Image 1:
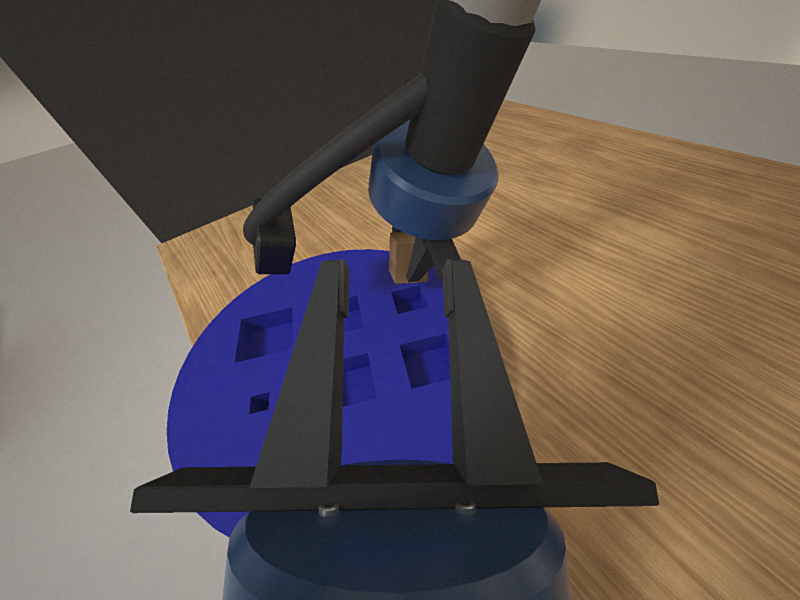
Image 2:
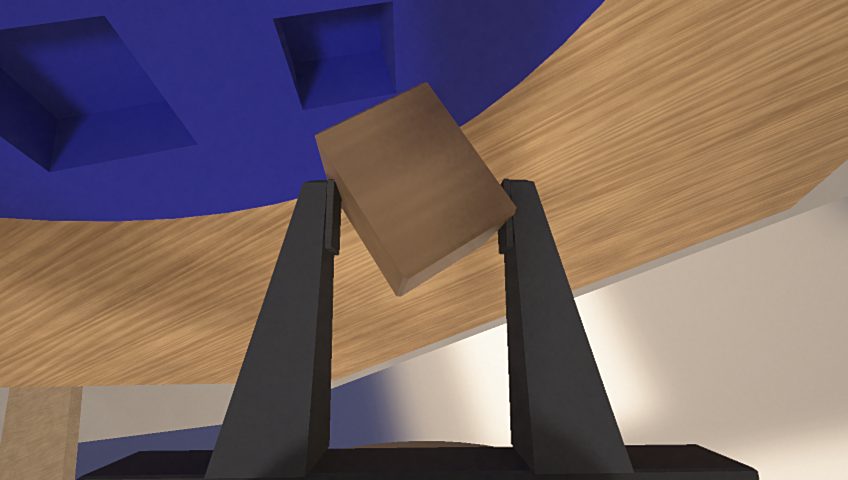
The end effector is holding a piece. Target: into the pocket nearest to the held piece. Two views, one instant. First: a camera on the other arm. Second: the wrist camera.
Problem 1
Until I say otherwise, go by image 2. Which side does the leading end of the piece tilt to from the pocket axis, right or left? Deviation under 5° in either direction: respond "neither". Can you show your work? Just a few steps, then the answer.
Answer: Leading end at (371, 138)
30 mm back along its center line: (433, 231)
If it were straight, that would be at (400, 235)
The difference has a component of 34.4 px right
At about 4.11 px/mm, that's 34.4 / 4.11 = 8.4 mm
Its rear end leans asin(8.4 / 30) = 16° that way, so its leading end points left
Answer: left

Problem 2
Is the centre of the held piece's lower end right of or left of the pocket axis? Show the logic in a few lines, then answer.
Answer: Leading end at (371, 138), pocket at (343, 61)
Gap along the axis ≈ 29.7 mm
Pushed straight in, it lands at (349, 63)
Its miss has a component of 5.8 px right
Scale that way ≈ 3.39 px/mm
Offset = 5.8 / 3.39 = 1.7 mm
Answer: right

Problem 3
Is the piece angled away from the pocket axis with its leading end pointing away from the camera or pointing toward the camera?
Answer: toward

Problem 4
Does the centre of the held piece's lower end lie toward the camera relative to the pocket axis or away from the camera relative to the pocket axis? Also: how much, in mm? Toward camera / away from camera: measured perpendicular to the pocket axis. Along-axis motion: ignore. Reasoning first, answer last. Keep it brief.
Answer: Image 2: leading end at (371, 138), pocket at (343, 61)
Image 1: leading end at (407, 276), pocket at (409, 299)
Let g be the gap along the axis, d the offset away from image 2's camera, and s the offset to the right in image 2
s ≈ 1.7 mm
In image 2 it looks 19.5 mm out along the axis: 0.63 g + 0.78 d - 0.01 s = 19.5
In image 1 it looks 0.7 mm across the axis (right is positive): 0.97 d - 0.26 s = 0.7
Solving: g = 29.5 mm, d = 1.2 mm
Answer: away, 1.2 mm
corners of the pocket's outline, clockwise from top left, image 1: (390, 292), (419, 285), (428, 306), (397, 314)
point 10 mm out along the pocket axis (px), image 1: (408, 292)
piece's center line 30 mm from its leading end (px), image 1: (409, 246)
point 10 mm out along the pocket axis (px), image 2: (349, 84)
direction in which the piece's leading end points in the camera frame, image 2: [-0.54, -0.83, 0.17]
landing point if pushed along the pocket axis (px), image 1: (409, 297)

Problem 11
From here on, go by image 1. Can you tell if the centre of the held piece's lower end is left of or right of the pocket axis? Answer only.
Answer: right

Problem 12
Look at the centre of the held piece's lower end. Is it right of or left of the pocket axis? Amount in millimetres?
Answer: right, 0.7 mm
